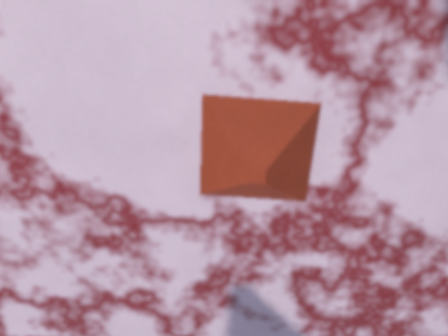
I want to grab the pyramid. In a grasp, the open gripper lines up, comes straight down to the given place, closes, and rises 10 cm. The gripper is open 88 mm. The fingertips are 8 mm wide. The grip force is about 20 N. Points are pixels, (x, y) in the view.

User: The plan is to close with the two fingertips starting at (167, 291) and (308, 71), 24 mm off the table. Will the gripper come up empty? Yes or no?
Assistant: Yes
